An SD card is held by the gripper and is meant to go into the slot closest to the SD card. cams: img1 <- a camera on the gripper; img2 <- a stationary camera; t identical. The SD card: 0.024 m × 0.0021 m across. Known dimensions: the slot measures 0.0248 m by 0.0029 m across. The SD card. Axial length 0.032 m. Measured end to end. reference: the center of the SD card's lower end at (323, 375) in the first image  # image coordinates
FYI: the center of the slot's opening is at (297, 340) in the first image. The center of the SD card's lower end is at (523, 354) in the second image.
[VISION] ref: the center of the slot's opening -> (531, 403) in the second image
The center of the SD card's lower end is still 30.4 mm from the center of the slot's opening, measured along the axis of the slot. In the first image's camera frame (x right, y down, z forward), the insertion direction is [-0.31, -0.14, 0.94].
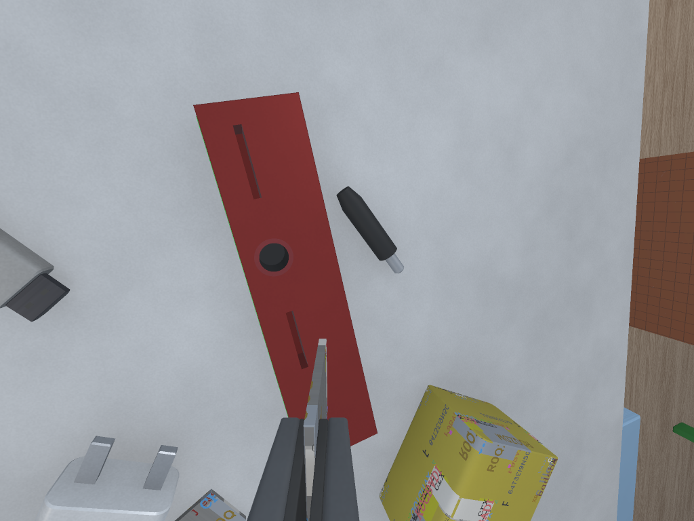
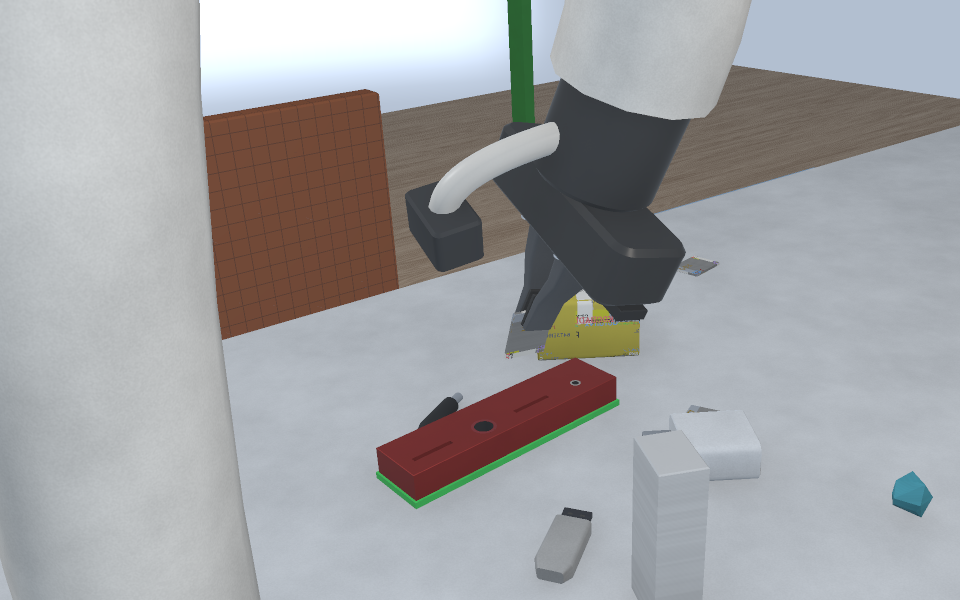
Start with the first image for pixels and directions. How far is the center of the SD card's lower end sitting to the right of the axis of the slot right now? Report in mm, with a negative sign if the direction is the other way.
4
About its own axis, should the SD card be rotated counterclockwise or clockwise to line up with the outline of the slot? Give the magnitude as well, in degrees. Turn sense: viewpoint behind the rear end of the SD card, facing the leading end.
12.4° counterclockwise
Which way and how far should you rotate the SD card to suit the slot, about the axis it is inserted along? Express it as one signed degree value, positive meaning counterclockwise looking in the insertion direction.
+12.4°
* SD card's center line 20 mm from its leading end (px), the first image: (316, 429)
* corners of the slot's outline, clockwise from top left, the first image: (285, 312), (292, 310), (308, 366), (301, 369)
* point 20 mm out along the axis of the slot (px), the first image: (306, 365)
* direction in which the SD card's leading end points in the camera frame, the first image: [0.00, -0.21, 0.98]
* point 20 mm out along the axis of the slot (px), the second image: (530, 372)
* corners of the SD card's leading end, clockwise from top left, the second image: (503, 357), (541, 349), (543, 351), (505, 360)
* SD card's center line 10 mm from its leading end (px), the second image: (526, 340)
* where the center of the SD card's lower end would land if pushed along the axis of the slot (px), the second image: (525, 402)
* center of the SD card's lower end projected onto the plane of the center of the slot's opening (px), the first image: (305, 334)
